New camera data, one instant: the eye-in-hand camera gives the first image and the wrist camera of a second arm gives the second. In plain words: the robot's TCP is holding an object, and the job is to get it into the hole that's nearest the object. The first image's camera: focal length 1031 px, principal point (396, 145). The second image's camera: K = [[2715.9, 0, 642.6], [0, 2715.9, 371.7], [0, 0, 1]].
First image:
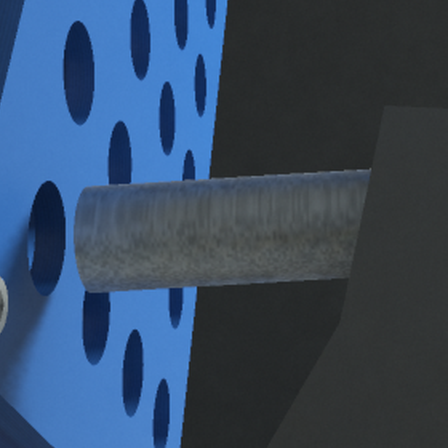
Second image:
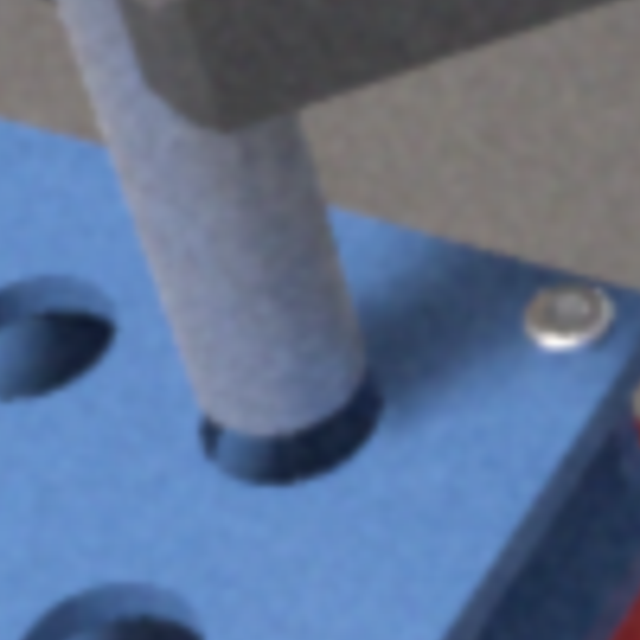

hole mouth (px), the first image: (47, 238)
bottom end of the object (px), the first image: (91, 239)
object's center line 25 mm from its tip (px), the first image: (300, 226)
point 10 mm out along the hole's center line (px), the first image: (132, 238)
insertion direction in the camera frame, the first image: [-1.00, 0.00, -0.01]
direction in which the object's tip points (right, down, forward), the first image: [-1.00, 0.06, 0.01]
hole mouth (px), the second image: (291, 416)
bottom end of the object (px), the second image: (278, 366)
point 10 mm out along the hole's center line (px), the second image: (260, 321)
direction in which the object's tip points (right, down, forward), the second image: [0.10, 0.65, 0.76]
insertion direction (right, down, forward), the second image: [0.12, 0.69, 0.71]
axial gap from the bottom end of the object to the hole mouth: 0.5 cm
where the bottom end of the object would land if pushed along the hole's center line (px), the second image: (294, 415)
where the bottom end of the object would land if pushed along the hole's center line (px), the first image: (47, 239)
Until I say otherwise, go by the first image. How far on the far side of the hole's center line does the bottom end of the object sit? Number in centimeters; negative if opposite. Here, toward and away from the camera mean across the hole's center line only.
0.0
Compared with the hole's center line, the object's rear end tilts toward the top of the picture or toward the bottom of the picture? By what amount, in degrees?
up, 3°
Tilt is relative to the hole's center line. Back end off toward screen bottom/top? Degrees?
Toward screen top, 3°
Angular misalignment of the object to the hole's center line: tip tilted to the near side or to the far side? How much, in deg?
far side, 1°
